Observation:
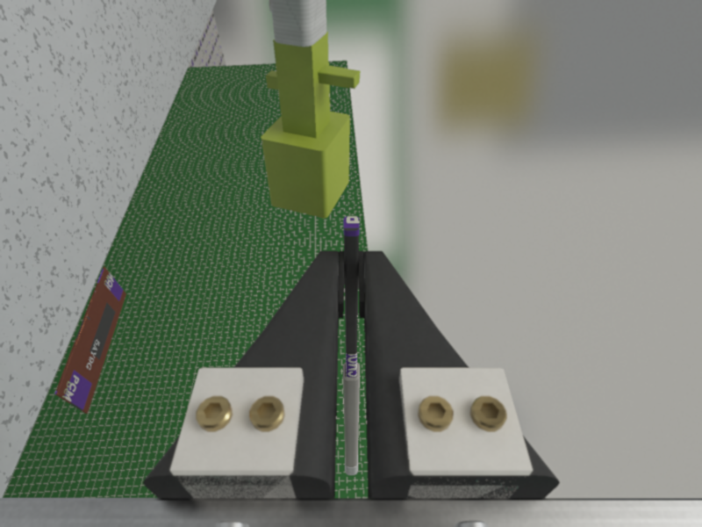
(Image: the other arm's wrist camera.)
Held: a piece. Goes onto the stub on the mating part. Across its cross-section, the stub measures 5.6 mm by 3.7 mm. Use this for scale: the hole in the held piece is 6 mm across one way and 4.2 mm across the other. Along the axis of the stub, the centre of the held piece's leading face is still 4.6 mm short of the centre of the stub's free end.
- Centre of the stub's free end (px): [351, 223]
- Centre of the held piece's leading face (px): [311, 193]
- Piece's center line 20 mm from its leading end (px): [306, 114]
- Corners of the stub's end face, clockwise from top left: [343, 216], [358, 216], [359, 230], [343, 230]
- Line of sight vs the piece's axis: 54 deg
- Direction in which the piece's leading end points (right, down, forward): [-0.02, 0.68, 0.73]
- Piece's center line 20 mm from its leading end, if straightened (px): [305, 112]
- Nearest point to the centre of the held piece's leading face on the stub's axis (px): [351, 207]
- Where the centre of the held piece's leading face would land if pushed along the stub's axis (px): [312, 208]
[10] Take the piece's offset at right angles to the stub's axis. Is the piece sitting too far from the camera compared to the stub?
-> Yes
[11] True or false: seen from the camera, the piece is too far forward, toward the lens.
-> False
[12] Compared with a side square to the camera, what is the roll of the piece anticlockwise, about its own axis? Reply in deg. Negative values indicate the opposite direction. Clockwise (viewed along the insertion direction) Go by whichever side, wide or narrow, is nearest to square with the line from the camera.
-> -25
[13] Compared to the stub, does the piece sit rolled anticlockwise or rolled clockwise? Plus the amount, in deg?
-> 19 deg clockwise
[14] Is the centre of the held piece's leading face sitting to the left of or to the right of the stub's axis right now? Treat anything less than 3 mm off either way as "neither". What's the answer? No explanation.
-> Left
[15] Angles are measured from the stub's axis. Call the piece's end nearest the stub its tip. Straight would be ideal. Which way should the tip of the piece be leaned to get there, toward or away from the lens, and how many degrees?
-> Toward the lens, 3°
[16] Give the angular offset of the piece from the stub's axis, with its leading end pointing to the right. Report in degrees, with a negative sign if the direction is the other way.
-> -1
